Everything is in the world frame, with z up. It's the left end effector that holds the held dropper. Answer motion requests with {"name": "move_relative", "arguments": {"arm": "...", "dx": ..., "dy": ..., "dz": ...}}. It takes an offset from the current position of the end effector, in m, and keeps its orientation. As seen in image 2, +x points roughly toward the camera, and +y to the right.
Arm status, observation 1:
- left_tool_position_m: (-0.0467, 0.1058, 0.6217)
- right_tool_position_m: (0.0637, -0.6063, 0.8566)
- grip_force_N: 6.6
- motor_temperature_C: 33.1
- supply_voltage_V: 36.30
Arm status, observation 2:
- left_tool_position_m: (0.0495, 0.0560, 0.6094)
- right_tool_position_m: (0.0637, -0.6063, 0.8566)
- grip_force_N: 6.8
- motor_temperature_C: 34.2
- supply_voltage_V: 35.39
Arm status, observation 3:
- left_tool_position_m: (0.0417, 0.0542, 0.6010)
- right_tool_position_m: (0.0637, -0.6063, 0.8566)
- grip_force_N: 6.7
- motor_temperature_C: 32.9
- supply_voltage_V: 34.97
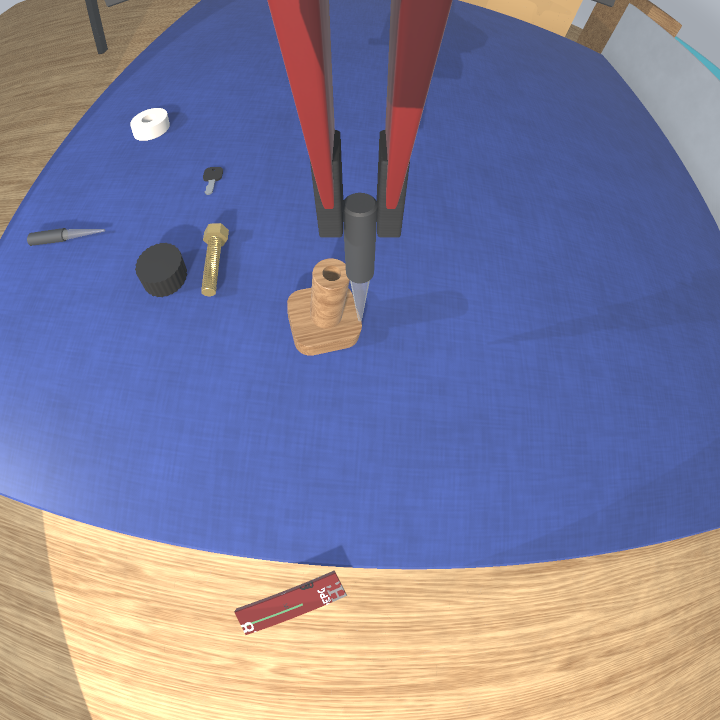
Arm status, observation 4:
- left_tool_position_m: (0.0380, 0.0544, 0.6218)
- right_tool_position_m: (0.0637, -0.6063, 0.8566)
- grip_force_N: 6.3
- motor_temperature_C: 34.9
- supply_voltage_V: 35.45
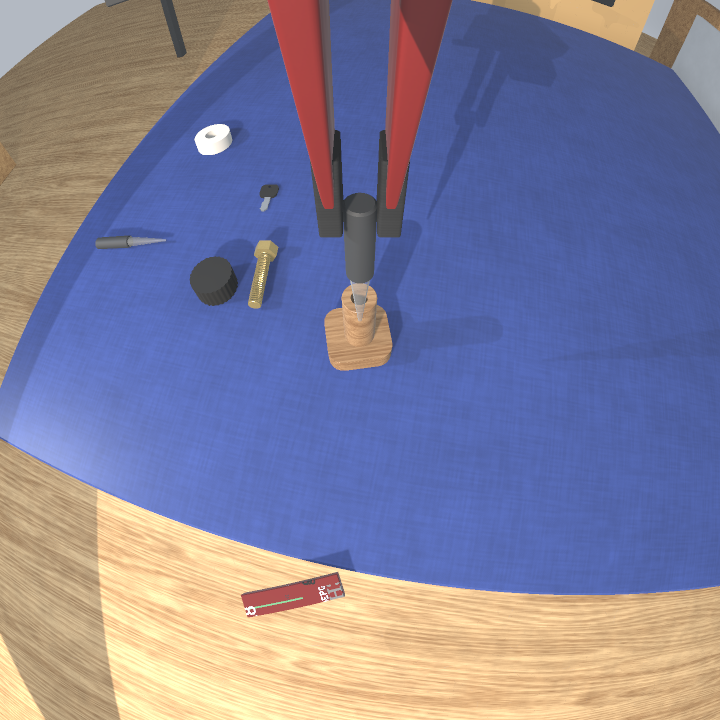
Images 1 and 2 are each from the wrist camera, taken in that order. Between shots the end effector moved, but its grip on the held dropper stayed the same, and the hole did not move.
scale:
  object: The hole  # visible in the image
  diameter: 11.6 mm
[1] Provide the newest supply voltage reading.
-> 35.45 V
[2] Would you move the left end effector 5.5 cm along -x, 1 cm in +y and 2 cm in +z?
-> {"name": "move_relative", "arguments": {"arm": "left", "dx": -0.0550, "dy": 0.0100, "dz": 0.0200}}
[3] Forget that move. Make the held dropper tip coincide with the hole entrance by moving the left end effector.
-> {"name": "move_relative", "arguments": {"arm": "left", "dx": -0.0299, "dy": 0.0018, "dz": -0.0241}}
